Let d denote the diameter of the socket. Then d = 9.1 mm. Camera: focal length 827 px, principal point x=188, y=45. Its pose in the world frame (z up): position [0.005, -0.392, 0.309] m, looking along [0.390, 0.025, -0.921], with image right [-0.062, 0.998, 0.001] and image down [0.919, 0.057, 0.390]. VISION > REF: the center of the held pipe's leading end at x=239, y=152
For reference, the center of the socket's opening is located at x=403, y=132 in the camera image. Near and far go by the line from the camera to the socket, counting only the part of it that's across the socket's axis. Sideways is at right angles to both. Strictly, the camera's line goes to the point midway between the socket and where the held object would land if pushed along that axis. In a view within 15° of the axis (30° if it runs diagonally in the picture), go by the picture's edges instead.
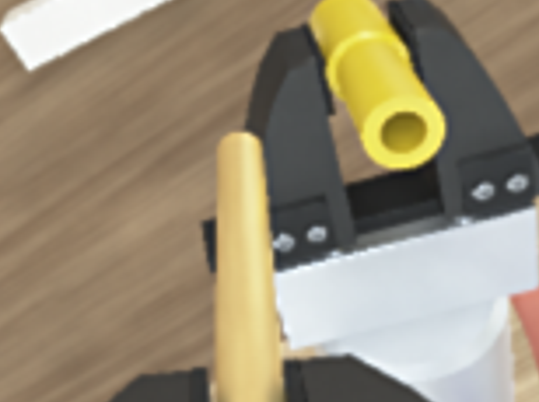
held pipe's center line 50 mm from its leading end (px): x=248, y=343
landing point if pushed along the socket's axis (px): x=238, y=146
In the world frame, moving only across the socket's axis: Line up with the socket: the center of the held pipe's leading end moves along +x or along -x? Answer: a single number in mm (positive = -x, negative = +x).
+4.5
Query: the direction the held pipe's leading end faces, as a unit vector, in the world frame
[0.01, 0.04, -1.00]
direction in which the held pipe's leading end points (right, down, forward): [0.03, -0.38, 0.93]
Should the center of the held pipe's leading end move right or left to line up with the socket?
right
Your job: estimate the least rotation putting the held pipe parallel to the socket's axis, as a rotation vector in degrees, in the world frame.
[-3, 0, 0]
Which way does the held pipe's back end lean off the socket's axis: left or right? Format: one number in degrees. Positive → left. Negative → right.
+3
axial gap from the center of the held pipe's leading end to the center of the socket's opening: 2.0 mm
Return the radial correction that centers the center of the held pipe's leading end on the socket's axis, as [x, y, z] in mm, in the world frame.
[-4.5, 30.6, -0.7]
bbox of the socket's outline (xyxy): [379, 110, 427, 154]
